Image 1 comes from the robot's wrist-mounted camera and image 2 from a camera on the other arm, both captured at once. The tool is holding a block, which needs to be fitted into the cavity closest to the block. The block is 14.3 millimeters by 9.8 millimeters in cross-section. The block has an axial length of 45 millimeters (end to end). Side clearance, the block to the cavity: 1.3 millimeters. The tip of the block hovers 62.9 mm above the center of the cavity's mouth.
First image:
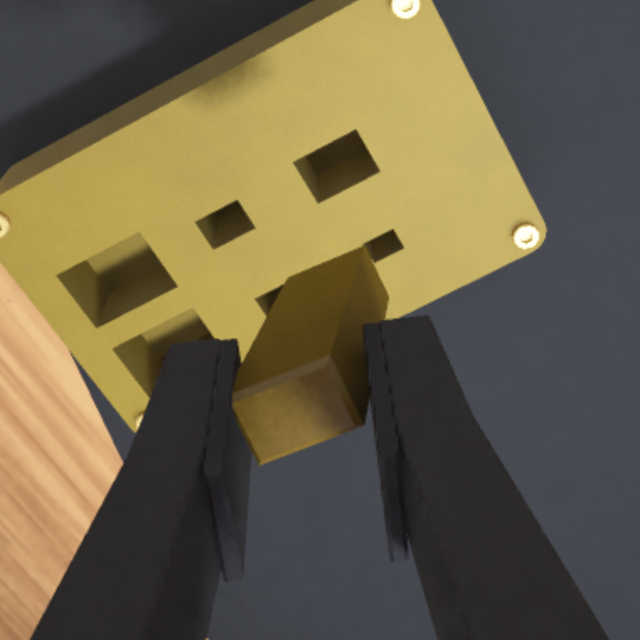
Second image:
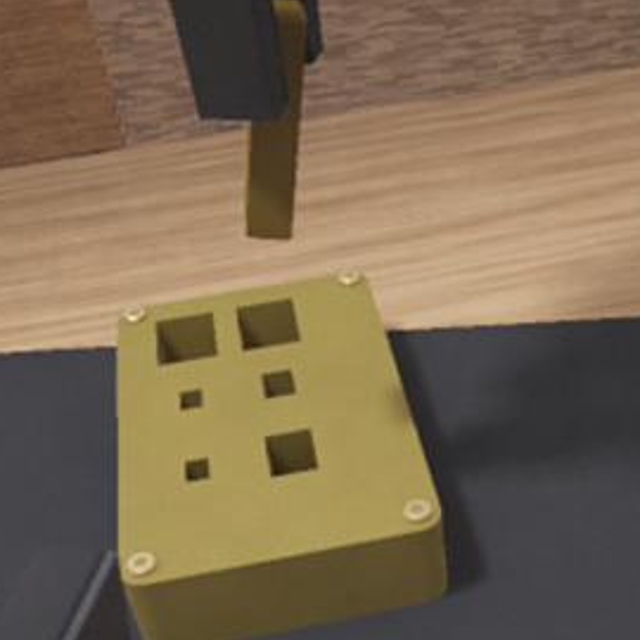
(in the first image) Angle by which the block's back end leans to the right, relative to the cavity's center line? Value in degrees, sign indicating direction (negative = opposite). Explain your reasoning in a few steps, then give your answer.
Tip at (338, 285)
30 mm back along its center line: (311, 360)
If it were straight, that would be at (348, 394)
The difference has a component of 32.9 px to the left
At about 7.33 px/mm, that's 32.9 / 7.33 = 4.5 mm
Its back end leans asin(4.5 / 30) = 9° that way, so its tip points to the right
Answer: -9

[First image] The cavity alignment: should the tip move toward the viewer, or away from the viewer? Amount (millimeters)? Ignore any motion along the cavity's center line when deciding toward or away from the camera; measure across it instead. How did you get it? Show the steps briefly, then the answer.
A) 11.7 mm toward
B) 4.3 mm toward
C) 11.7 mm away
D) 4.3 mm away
The first image: tip at (338, 285), cavity at (336, 167)
The second image: tip at (267, 227), cavity at (290, 452)
Let g be the gap along the axis, d the offset away from the first image's camera, and s the offset to the right in the first image
s ≈ -1.9 mm
In the first image it looks 19.8 mm out along the axis: 0.38 g + 0.93 d + 0.01 s = 19.8
In the second image it looks 48.9 mm out along the axis: 0.78 g + 0.26 d - 0.57 s = 48.9
Solving: g = 62.7 mm, d = -4.3 mm
Answer: D

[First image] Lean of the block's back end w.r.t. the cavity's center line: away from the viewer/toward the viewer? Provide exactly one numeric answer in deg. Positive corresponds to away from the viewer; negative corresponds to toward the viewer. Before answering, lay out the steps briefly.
Tip at (338, 285)
30 mm back along its center line: (311, 360)
If it were straight, that would be at (348, 394)
The difference has a component of 33.6 px toward the viewer
At about 6.16 px/mm, that's 33.6 / 6.16 = 5.5 mm
Its back end leans asin(5.5 / 30) = 11° that way, so its tip points away from the viewer
Answer: -11

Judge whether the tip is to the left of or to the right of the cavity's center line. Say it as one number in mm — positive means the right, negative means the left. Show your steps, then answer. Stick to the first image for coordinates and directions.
Tip at (338, 285), cavity at (336, 167)
Gap along the axis ≈ 62.9 mm
Pushed straight in, it lands at (327, 150)
Its miss has a component of 8.2 px to the left
Scale that way ≈ 4.28 px/mm
Offset = 8.2 / 4.28 = 1.9 mm
Answer: -1.9

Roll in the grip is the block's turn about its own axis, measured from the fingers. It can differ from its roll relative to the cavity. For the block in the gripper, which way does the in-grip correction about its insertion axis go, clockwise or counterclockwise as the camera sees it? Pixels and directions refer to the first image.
clockwise
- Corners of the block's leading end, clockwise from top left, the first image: (295, 278), (362, 250), (383, 292), (315, 319)
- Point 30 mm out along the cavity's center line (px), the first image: (343, 222)
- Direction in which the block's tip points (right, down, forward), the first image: [0.11, -0.20, 0.97]
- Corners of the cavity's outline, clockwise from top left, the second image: (263, 436), (310, 428), (319, 469), (270, 478)
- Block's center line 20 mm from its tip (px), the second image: (272, 136)
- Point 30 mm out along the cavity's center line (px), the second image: (271, 355)
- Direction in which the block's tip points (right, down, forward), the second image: [-0.14, 0.79, 0.59]
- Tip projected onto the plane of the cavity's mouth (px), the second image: (309, 449)

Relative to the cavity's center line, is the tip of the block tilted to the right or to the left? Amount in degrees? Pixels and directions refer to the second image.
Left, 13°

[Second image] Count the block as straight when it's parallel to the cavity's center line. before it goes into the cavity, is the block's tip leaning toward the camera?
yes

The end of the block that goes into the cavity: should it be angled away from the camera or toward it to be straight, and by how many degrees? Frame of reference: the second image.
Away from the camera, 4°
